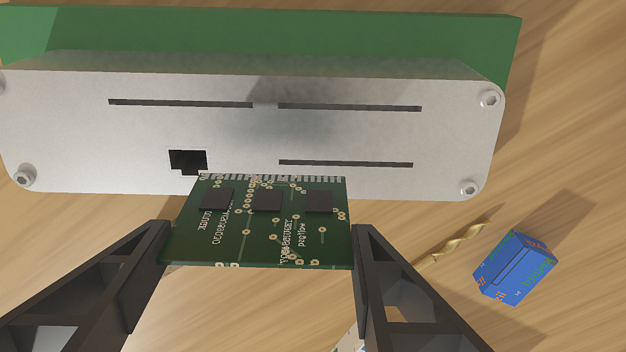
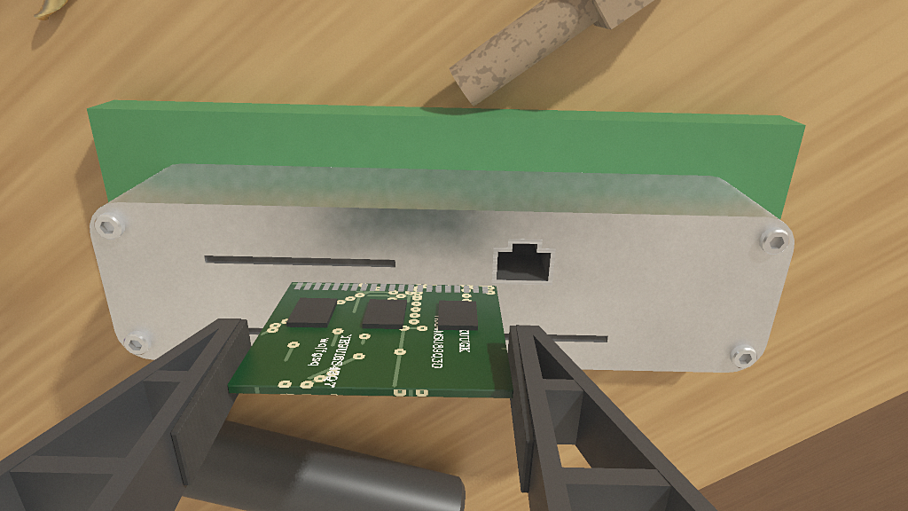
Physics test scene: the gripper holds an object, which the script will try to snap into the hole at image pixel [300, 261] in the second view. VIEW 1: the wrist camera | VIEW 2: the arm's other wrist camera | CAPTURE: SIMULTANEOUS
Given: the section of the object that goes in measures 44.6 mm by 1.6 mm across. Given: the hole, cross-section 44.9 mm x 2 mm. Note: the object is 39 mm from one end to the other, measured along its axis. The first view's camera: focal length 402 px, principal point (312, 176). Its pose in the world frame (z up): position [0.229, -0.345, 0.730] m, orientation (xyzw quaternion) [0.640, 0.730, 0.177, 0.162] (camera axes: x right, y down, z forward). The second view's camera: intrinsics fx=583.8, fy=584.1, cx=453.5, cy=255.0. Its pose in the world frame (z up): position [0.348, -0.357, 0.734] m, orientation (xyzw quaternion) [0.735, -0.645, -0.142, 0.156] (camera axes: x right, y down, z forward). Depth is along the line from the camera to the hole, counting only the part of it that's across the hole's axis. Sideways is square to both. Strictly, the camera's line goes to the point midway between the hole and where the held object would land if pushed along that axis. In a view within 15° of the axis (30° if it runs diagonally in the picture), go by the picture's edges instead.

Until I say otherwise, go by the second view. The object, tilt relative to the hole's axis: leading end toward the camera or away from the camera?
away
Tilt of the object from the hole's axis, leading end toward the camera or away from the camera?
away
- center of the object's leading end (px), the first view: (272, 176)
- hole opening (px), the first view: (346, 163)
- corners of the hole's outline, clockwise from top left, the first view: (278, 159), (413, 162), (412, 167), (278, 164)
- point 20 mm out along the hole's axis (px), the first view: (350, 193)
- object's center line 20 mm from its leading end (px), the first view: (265, 214)
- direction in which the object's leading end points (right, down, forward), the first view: [0.02, -0.51, 0.86]
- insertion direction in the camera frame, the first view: [0.01, -0.47, 0.88]
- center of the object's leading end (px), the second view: (394, 286)
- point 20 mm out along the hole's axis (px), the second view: (275, 302)
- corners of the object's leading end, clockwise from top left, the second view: (293, 281), (494, 285), (494, 292), (294, 288)
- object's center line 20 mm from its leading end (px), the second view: (384, 331)
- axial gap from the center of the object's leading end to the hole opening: 11 mm
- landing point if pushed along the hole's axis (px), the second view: (399, 265)
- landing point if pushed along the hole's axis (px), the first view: (276, 160)
